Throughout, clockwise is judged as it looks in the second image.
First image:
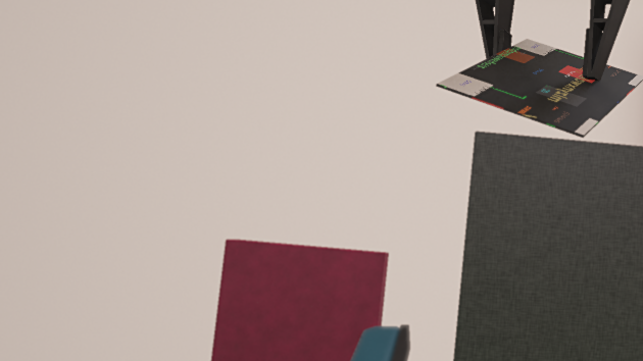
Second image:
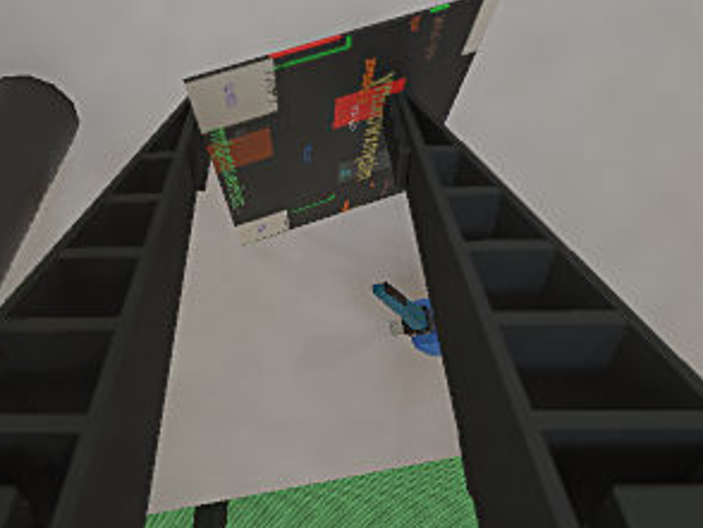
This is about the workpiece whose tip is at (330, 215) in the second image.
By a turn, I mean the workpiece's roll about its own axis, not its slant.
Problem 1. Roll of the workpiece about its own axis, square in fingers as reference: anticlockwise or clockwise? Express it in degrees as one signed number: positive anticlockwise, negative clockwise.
18
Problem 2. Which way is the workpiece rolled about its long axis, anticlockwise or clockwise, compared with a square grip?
anticlockwise
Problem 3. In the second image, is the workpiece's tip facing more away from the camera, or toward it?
away
